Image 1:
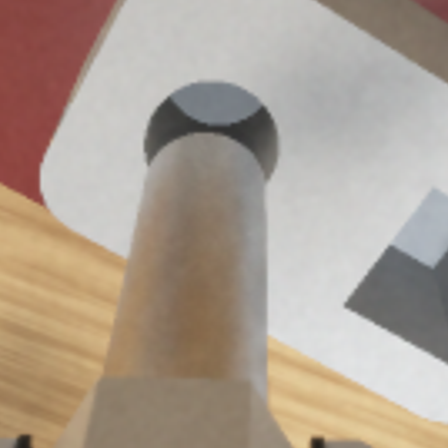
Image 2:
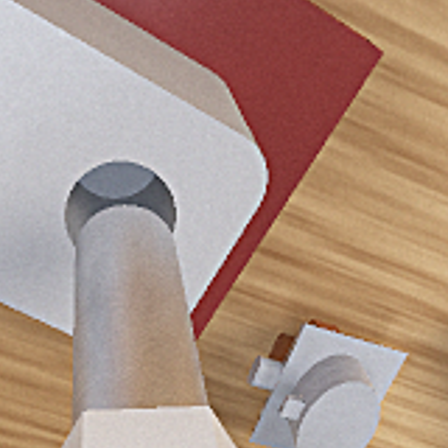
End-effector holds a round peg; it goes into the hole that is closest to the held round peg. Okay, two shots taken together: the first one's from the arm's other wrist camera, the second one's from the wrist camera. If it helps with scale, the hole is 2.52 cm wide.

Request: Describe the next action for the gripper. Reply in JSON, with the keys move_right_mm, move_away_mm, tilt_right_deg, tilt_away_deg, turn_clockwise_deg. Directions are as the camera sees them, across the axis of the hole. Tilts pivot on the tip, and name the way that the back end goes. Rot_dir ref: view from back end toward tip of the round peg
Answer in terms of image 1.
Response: {"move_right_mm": 0.3, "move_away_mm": 0.1, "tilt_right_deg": 0, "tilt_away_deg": 0, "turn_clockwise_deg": 0}
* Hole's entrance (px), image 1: (211, 148)
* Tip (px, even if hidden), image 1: (205, 187)
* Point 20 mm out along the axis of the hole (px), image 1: (207, 190)
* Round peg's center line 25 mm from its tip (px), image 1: (198, 251)
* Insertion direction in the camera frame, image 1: [0.07, -0.59, 0.80]
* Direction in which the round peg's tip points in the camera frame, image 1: [0.07, -0.59, 0.80]
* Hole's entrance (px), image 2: (120, 217)
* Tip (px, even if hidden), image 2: (125, 250)
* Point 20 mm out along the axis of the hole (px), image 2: (123, 252)
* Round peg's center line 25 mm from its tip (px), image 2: (130, 303)
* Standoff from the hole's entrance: 0.019 m
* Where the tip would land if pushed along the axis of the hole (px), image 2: (122, 217)
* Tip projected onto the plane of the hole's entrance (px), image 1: (209, 147)

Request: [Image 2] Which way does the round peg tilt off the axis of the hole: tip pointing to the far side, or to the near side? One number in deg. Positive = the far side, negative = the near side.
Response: 0
